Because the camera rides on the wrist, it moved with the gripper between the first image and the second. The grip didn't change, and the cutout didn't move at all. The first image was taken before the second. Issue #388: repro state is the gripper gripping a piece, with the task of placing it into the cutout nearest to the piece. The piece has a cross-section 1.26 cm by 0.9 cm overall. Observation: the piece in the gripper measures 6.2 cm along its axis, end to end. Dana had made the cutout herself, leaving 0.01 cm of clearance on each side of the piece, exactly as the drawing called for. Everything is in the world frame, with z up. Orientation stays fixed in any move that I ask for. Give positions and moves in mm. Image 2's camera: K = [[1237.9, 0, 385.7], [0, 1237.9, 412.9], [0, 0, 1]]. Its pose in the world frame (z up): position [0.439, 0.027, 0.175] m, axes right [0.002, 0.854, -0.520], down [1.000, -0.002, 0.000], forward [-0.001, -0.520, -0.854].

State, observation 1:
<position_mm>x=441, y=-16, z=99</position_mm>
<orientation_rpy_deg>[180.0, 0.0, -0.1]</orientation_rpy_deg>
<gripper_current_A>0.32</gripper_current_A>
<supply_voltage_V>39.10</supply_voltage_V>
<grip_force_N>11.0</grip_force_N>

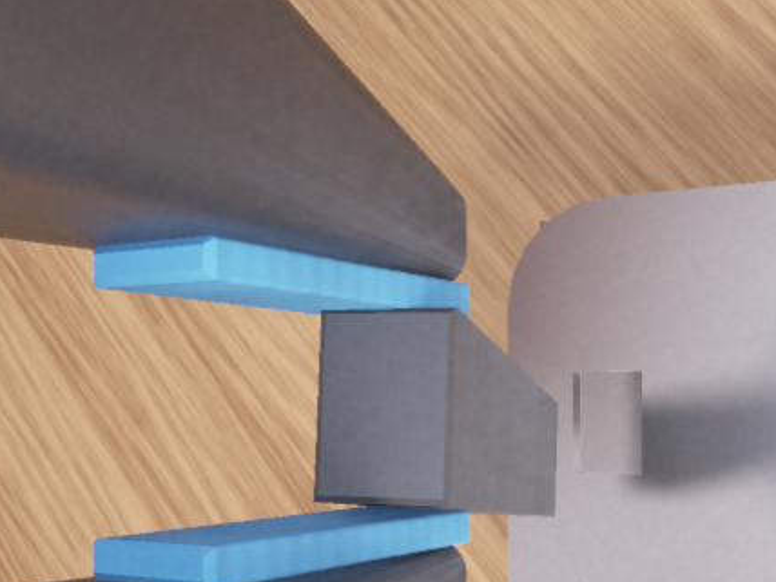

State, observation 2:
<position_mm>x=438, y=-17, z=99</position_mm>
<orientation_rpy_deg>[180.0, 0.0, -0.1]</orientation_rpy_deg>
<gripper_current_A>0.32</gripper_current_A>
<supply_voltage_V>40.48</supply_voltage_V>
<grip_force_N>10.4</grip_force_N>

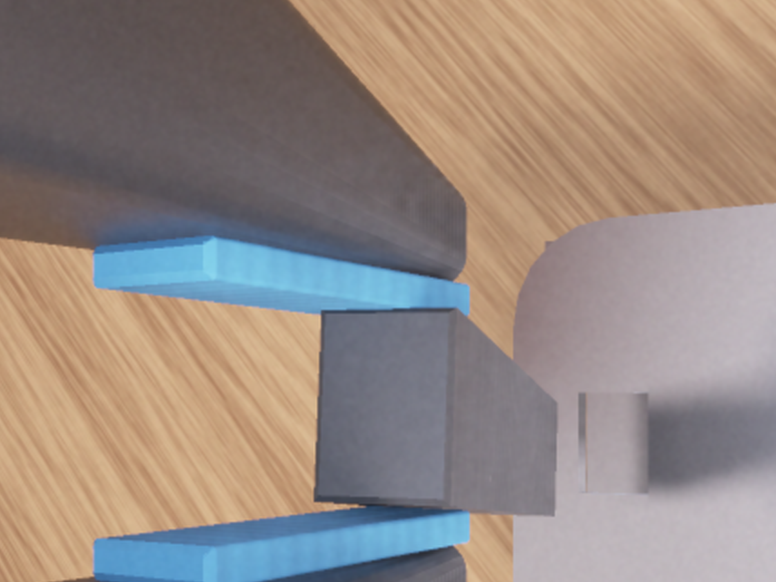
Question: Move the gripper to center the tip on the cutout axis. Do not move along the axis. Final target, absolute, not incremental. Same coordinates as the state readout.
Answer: x=437, y=-14, z=99
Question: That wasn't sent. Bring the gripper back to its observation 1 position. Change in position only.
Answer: x=3, y=1, z=0
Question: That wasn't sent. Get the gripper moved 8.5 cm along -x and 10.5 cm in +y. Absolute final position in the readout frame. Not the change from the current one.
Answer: x=353, y=88, z=99
